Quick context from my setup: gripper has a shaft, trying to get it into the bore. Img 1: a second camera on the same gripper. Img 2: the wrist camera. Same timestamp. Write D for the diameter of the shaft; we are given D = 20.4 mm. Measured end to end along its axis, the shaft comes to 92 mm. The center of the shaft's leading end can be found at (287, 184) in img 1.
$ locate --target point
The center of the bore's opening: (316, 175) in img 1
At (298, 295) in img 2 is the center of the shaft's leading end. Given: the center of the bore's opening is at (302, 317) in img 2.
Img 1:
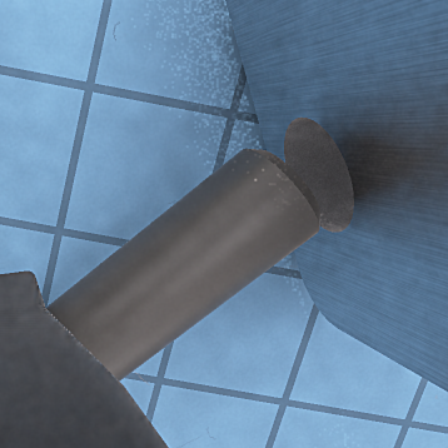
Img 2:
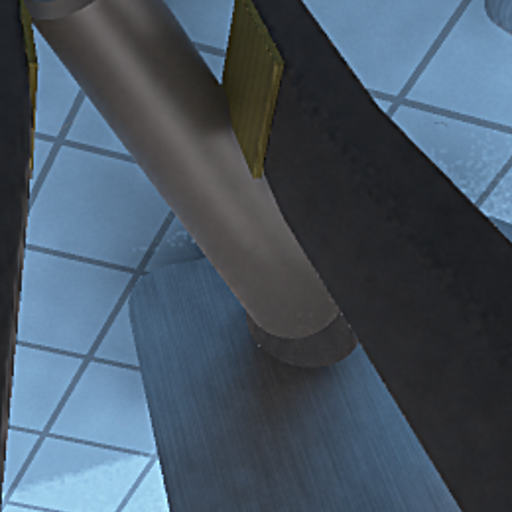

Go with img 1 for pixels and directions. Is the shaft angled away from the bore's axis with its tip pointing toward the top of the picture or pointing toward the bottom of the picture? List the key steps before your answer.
Tip at (287, 184)
30 mm back along its center line: (155, 286)
If it were straight, that would be at (131, 244)
The difference has a component of 48.8 px toward the bottom of the picture
At about 5.23 px/mm, that's 48.8 / 5.23 = 9.3 mm
Its rear end leans asin(9.3 / 30) = 18° that way, so its tip points toward the top of the picture
So: up
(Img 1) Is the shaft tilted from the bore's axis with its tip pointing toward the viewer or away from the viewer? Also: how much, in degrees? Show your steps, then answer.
If it were straight, the shaft would be seen about 68° from end-on
It's seen about 74° from end-on
Its rear end leans 74 - 68 = 6° away from the viewer, so its tip points toward the viewer
So: toward, 6°
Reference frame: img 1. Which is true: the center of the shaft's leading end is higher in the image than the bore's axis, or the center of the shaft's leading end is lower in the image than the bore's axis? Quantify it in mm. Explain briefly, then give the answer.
Tip at (287, 184), bore at (316, 175)
Gap along the axis ≈ 4.6 mm
Pushed straight in, it lands at (311, 174)
Its miss has a component of 2.5 px toward the top of the picture
Scale that way ≈ 5.5 px/mm
Offset = 2.5 / 5.5 = 0.5 mm
So: higher, 0.5 mm
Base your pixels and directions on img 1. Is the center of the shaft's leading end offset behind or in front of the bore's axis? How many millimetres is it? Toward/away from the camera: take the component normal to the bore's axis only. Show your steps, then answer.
Img 1: tip at (287, 184), bore at (316, 175)
Img 2: tip at (298, 295), bore at (302, 317)
Let g be the gap along the axis, d the offset away from img 1's camera, and s the offset downward in img 1
s ≈ -0.4 mm
In img 1 it looks 4.8 mm out along the axis: 0.91 g + 0.41 d = 4.8
In img 2 it looks -0.2 mm across the axis (right is positive): -0.46 d - 0.89 s = -0.2
Solving: g = 4.7 mm, d = 1.2 mm
So: behind, 1.2 mm
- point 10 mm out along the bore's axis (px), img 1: (262, 196)
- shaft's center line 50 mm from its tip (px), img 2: (183, 132)
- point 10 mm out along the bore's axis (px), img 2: (298, 283)
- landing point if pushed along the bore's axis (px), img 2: (300, 310)
